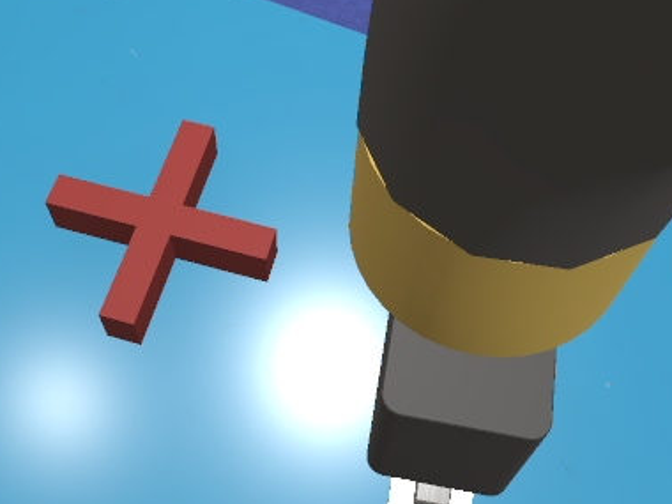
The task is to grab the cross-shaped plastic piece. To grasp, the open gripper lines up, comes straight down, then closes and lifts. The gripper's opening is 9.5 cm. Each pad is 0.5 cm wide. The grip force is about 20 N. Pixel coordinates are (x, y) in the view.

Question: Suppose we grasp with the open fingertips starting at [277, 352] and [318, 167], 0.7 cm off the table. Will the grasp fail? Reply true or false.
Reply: true
